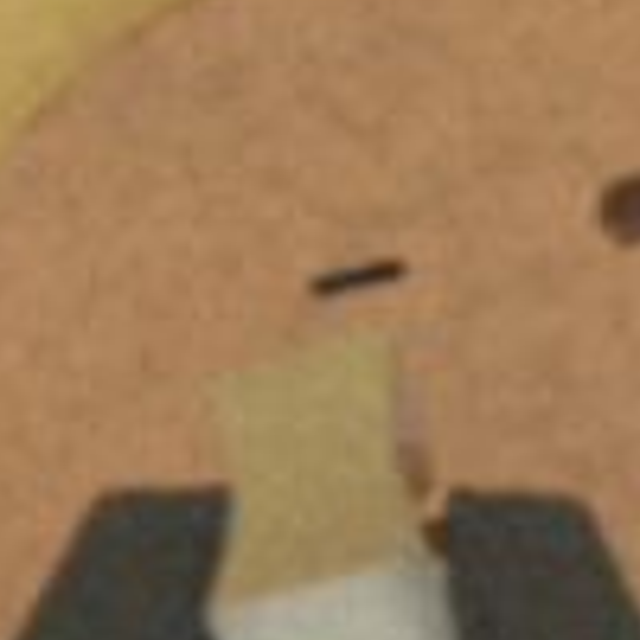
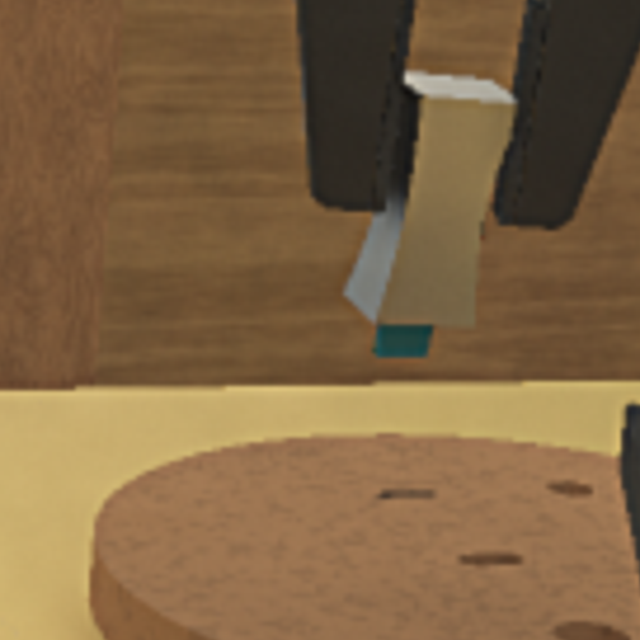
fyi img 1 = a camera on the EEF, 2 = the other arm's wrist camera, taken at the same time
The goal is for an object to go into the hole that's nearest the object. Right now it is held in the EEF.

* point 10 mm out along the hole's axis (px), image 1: [354, 323]
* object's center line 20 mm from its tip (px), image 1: [329, 522]
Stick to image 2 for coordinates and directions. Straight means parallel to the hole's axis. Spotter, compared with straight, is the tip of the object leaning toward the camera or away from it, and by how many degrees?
Away from the camera, 6°
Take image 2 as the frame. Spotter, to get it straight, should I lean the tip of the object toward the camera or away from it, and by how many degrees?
Toward the camera, 6°
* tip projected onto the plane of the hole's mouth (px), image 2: [385, 495]
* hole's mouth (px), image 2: [406, 494]
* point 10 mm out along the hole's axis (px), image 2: [414, 413]
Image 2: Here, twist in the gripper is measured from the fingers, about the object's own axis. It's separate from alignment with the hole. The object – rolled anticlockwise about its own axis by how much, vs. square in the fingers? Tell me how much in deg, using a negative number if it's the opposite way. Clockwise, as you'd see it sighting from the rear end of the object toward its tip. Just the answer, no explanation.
17
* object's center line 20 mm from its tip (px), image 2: [433, 196]
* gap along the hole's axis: 0.017 m
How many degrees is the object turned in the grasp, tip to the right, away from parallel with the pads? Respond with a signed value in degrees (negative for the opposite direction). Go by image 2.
-4
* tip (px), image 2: [399, 355]
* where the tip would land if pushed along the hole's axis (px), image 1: [323, 286]
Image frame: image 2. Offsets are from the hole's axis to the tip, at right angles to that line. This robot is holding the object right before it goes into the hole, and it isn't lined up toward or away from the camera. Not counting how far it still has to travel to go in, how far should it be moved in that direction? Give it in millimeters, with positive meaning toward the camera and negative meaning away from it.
-1 mm
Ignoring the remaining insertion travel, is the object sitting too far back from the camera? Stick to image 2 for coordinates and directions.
No.
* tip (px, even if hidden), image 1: [314, 367]
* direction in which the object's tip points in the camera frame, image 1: [-0.10, -0.44, 0.89]
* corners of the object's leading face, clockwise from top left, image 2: [370, 352], [424, 354], [428, 358], [374, 356]
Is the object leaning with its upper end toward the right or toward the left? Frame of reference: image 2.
Its upper end is leaning toward the right.
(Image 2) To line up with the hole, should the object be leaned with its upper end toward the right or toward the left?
Its upper end should be leaned toward the left.
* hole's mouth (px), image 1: [357, 277]
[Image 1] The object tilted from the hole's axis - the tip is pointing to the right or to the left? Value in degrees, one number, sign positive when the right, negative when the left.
-6
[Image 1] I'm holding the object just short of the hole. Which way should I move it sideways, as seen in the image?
Right.
